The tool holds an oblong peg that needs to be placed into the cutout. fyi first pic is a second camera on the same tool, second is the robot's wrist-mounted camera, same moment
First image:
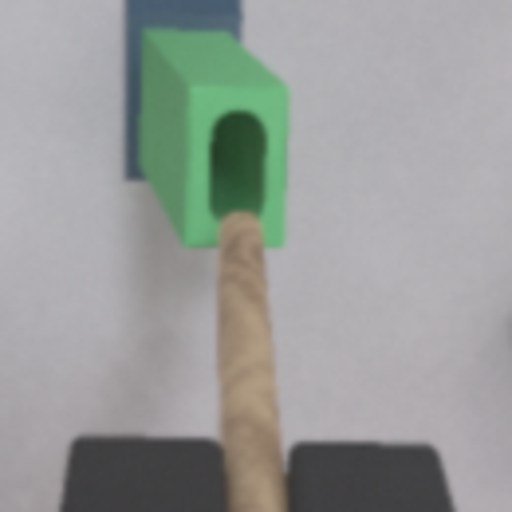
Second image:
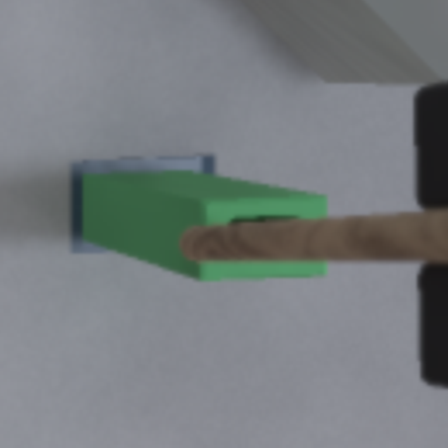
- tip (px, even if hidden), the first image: (239, 262)
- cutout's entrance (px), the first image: (237, 169)
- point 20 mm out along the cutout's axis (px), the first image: (273, 215)
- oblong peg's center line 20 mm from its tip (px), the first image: (243, 341)
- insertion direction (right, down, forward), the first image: [-0.18, -0.20, 0.96]
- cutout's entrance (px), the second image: (265, 238)
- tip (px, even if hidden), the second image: (221, 242)
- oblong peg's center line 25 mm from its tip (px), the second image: (306, 240)
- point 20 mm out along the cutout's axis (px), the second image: (350, 260)
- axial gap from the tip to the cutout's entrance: 5.3 mm
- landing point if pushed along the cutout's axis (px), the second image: (202, 237)
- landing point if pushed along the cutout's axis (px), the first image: (230, 249)
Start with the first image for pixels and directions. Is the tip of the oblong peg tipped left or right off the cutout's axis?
right
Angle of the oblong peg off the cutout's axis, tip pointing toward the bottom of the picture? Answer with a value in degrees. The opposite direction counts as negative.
-4.2
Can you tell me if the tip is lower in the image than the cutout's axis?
yes
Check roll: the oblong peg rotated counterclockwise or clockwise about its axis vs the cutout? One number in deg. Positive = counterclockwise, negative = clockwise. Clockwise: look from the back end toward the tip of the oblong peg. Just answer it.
0.0
